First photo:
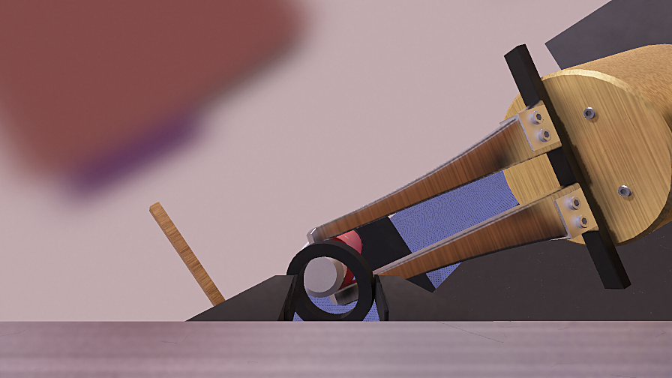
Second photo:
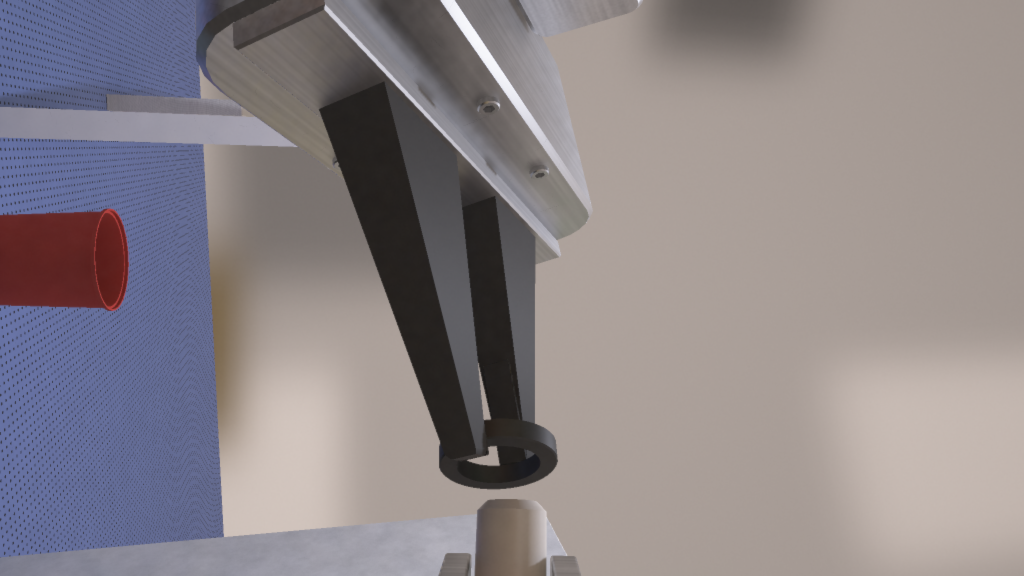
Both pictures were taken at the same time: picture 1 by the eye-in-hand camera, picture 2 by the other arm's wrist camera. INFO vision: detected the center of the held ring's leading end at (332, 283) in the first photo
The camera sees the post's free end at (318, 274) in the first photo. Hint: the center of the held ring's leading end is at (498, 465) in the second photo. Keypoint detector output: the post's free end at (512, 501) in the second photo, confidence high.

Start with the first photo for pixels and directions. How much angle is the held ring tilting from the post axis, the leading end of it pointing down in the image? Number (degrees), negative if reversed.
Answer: -10.0

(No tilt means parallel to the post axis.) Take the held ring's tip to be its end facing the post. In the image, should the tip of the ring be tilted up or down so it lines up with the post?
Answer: down

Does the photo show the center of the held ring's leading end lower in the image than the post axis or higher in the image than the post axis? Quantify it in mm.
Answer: Lower, 1 mm
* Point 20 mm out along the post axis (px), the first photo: (308, 287)
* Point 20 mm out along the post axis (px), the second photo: (514, 407)
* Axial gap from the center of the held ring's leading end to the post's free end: 7 mm
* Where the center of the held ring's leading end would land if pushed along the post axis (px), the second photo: (497, 499)
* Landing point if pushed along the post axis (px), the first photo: (334, 279)
